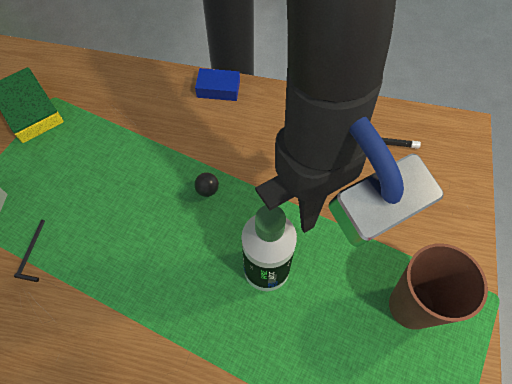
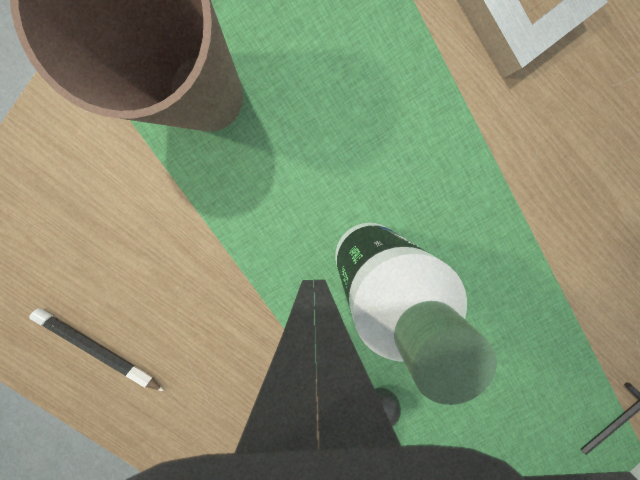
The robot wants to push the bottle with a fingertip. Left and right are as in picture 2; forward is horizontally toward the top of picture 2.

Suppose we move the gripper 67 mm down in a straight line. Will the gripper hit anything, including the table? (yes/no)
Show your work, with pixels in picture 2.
Path of the gripper's tip: (313, 283) to (313, 254)
Height above the table: 79 mm to 13 mm
After 45 mm, the body of the gripper hits the bottle at (475, 396).
Answer: yes
